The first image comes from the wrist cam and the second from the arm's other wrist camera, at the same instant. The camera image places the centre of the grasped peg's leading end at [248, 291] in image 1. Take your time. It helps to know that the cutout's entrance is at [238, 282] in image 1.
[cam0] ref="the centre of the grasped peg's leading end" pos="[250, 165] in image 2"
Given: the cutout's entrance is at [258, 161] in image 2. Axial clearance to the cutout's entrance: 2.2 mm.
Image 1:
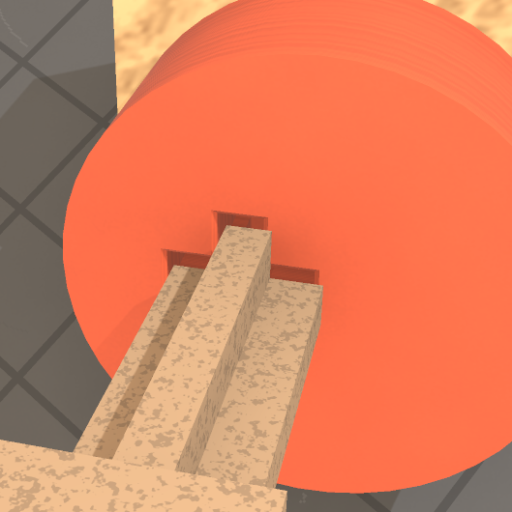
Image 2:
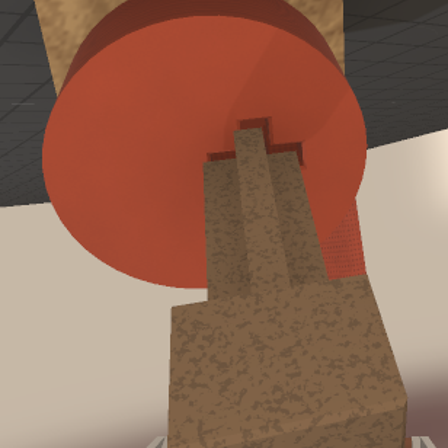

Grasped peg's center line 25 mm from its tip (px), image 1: [217, 367]
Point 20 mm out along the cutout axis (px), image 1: [213, 346]
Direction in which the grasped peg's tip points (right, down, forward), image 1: [0.24, -0.40, 0.89]
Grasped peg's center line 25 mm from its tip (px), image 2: [258, 215]
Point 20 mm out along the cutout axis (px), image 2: [264, 196]
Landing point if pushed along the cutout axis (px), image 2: [250, 162]
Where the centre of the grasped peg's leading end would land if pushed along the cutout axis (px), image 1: [250, 284]
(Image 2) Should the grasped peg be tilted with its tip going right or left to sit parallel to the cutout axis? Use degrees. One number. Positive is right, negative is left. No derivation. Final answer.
-1
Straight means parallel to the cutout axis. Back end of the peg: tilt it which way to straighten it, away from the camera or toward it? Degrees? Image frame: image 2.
Toward the camera, 3°
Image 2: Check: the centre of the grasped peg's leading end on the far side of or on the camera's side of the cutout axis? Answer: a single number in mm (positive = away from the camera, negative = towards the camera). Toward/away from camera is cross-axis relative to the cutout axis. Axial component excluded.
-0.2
